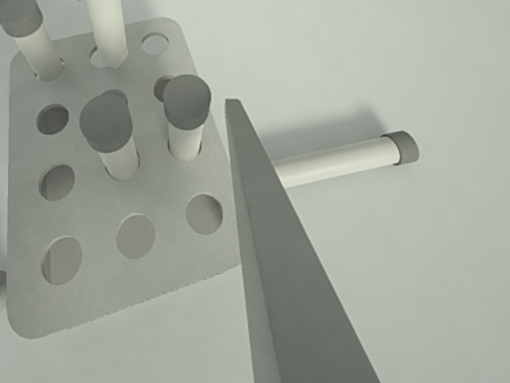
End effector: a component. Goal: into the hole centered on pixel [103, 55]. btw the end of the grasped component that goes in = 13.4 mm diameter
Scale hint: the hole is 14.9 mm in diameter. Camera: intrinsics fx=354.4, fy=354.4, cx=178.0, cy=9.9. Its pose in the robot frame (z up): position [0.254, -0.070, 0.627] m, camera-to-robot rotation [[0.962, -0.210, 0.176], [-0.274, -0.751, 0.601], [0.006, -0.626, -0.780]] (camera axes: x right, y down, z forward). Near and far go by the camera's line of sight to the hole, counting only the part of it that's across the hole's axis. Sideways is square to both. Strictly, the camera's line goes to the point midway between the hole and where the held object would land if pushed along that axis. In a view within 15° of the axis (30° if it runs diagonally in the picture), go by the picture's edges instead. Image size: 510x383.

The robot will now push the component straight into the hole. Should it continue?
No. Move the component 4.5 mm to the left and 9.1 mm further from the camera. Then guide it straight in.

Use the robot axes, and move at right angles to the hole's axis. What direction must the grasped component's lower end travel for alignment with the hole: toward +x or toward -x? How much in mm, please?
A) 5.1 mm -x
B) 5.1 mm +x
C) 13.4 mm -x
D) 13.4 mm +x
A

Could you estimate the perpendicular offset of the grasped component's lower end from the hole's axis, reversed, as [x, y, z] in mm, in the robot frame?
[-5.1, 8.7, 0.0]

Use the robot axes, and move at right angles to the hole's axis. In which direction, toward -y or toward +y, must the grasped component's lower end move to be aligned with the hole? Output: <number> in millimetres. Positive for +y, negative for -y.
+8.7

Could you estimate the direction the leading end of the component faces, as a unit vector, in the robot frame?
[-0.03, 0.02, -1.00]

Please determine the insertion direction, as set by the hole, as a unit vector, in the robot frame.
[0.00, 0.00, -1.00]
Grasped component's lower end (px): [115, 65]
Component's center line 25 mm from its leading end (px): [110, 38]
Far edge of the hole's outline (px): [100, 44]
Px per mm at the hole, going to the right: 2.0
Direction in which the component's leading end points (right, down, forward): [-0.04, 0.62, 0.78]
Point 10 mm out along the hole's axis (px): [100, 44]
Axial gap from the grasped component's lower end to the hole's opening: 1.4 mm
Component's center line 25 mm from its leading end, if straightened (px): [108, 37]
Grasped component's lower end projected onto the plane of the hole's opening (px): [116, 67]
